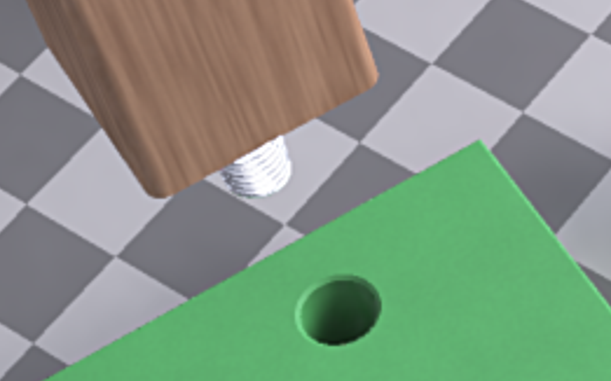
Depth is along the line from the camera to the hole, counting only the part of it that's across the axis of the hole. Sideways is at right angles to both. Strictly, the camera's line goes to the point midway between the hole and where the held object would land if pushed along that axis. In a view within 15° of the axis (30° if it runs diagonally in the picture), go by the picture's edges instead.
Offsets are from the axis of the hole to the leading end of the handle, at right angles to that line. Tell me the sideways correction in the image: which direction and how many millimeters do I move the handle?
Right, 3 mm
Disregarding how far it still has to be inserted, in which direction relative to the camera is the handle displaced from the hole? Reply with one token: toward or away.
away
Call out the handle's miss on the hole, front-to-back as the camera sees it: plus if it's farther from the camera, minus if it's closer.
+5 mm
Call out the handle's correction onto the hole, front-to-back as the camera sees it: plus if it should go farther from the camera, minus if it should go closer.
-5 mm
